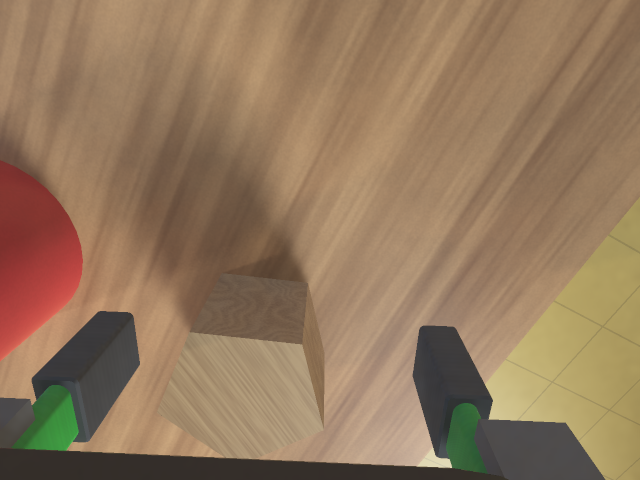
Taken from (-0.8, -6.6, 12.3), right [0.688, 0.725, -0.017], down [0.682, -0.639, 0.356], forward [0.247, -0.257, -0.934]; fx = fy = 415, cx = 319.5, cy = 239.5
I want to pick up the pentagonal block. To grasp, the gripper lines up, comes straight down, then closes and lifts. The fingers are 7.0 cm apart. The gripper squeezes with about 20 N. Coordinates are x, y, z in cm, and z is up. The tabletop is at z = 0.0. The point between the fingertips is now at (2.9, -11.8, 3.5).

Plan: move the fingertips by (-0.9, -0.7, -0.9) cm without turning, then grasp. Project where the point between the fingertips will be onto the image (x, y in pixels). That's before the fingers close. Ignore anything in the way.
(240, 321)

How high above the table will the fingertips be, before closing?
2.6 cm

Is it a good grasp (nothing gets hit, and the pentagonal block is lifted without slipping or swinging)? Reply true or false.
true

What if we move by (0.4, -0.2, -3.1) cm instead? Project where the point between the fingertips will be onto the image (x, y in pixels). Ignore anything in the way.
(291, 300)

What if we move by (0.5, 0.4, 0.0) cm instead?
(299, 349)

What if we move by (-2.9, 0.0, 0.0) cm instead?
(189, 270)

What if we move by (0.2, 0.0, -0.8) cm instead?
(285, 333)

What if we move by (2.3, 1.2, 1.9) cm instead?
(382, 430)
